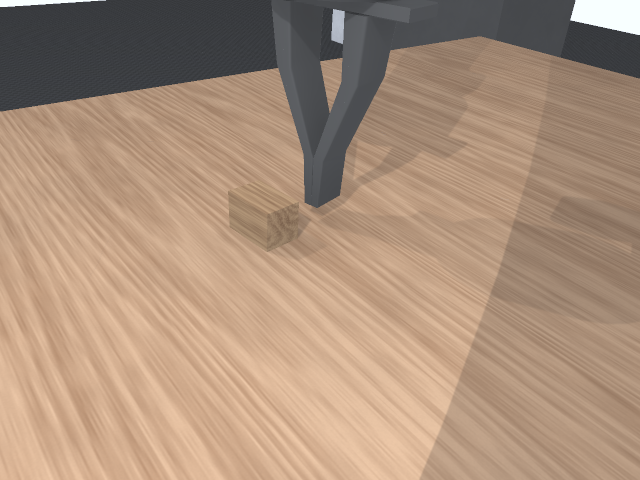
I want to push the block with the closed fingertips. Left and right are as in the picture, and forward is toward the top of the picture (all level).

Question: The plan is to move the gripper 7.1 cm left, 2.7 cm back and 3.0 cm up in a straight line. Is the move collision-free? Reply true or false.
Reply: false
